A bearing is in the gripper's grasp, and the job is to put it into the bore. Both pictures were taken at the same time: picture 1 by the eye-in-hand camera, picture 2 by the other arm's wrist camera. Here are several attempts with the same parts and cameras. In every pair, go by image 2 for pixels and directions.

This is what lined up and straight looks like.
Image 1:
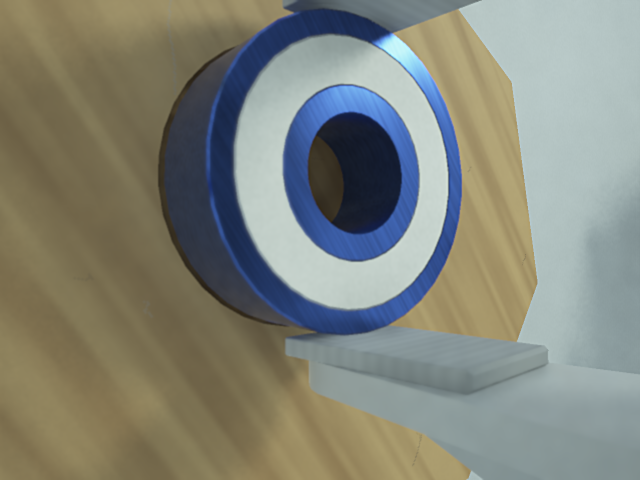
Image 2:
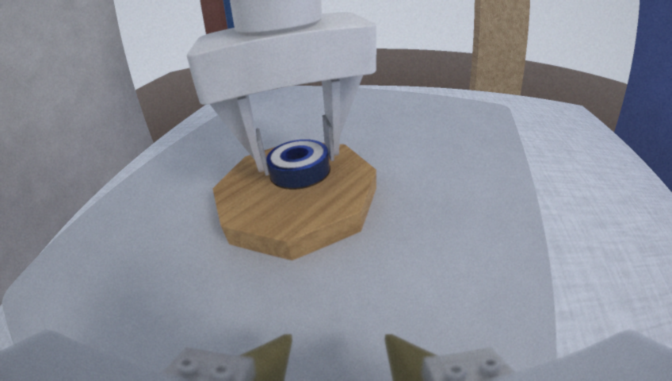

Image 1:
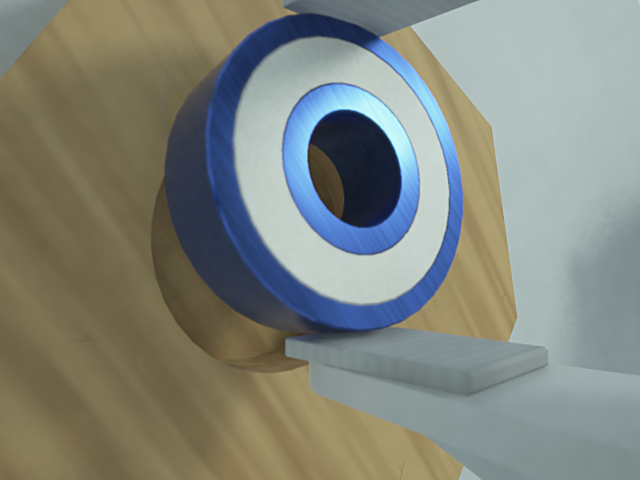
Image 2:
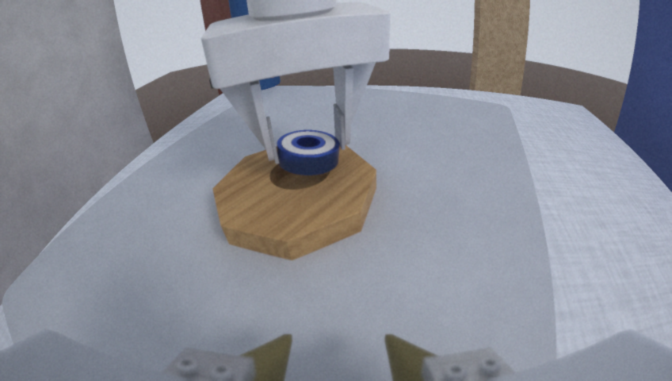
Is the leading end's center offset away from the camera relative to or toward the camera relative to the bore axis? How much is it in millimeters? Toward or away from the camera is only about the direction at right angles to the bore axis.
Away, 1.8 mm
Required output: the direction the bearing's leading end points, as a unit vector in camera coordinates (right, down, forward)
[-0.06, 0.83, 0.56]

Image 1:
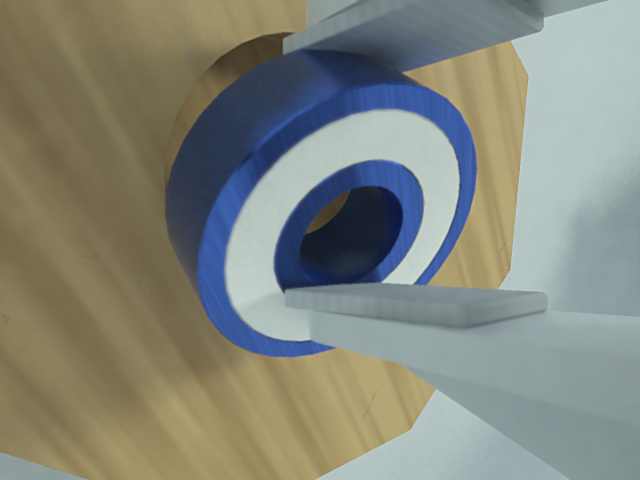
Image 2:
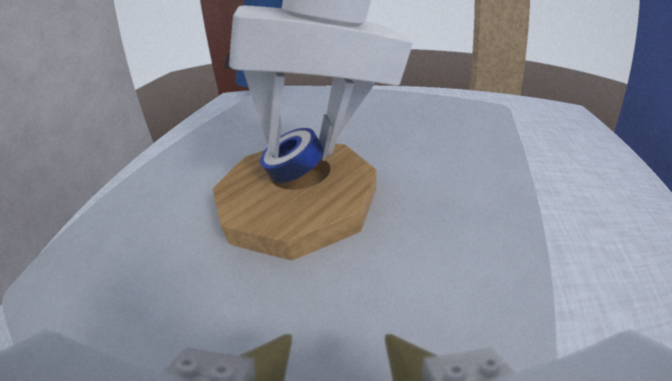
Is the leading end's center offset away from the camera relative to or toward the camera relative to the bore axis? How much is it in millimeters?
Away, 2.4 mm
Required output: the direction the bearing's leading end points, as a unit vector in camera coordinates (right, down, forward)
[0.39, 0.69, 0.61]

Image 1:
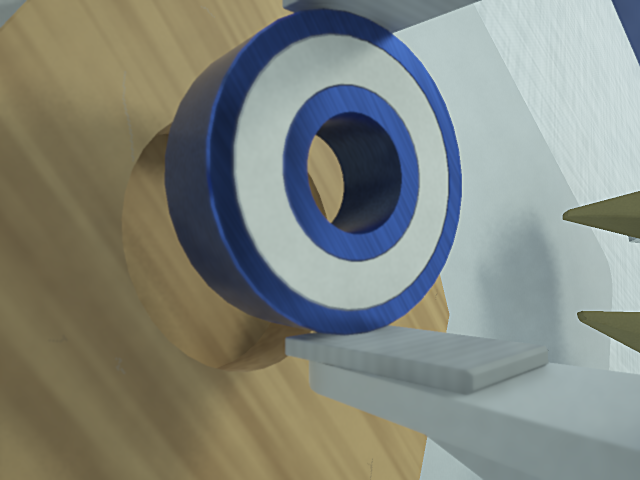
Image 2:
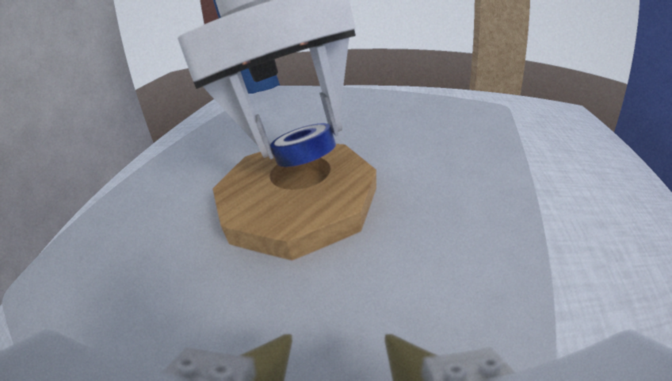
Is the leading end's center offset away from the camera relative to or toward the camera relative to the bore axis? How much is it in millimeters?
Away, 0.1 mm
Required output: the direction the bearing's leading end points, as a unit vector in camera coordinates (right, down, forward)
[0.27, 0.86, 0.43]

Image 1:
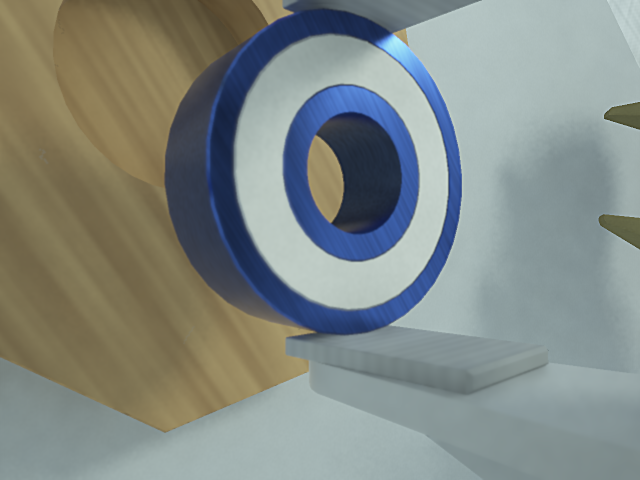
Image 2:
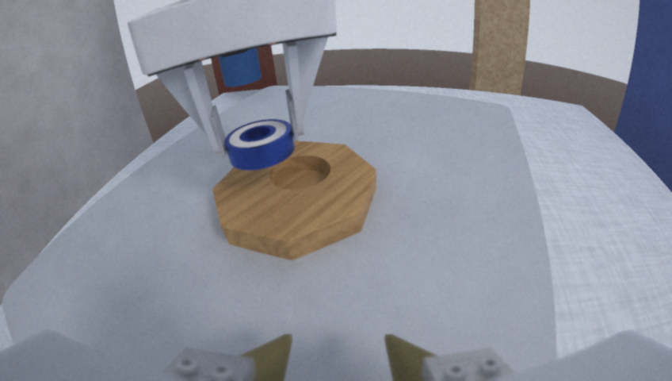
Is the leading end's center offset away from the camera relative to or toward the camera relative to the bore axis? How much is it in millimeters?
Toward, 8.8 mm
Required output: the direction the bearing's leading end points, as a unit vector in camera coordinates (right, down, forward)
[0.08, 0.81, 0.59]

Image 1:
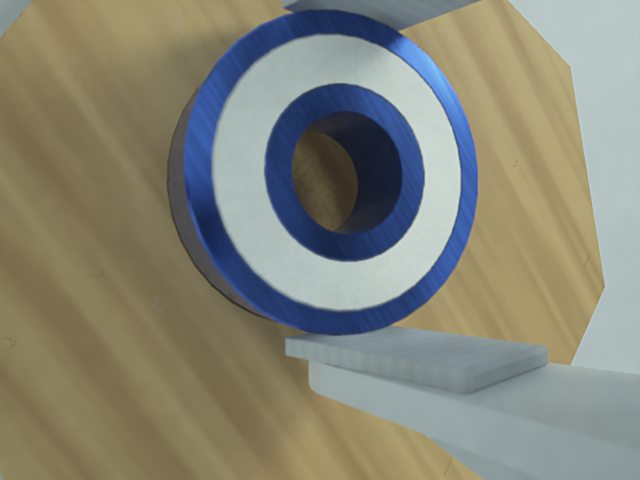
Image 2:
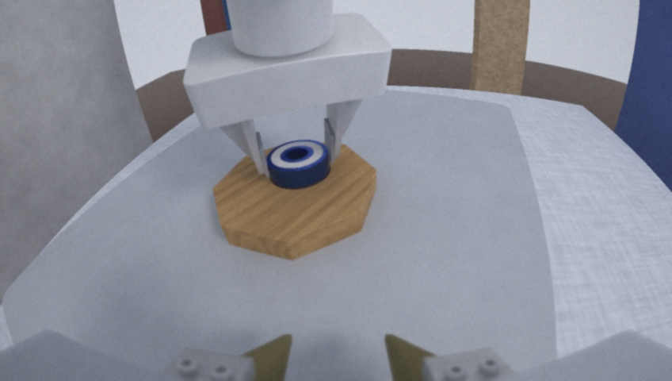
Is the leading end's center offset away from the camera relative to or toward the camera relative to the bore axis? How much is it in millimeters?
Away, 0.4 mm
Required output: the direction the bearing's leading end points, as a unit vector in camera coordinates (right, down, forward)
[0.08, 0.81, 0.59]
